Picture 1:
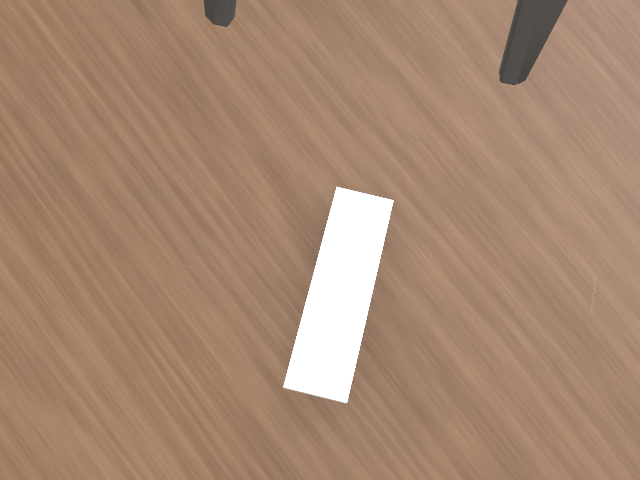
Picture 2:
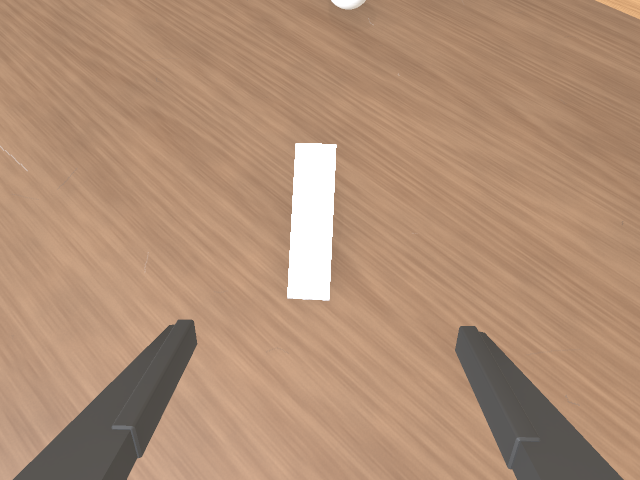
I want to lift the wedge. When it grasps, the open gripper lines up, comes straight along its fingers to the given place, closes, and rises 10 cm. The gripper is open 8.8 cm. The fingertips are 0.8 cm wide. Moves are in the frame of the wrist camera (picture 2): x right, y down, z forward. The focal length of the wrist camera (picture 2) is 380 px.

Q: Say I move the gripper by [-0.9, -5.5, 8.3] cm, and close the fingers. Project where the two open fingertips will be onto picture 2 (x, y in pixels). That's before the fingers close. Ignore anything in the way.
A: [227, 198] and [385, 201]

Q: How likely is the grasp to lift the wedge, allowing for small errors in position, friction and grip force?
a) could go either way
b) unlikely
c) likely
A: c
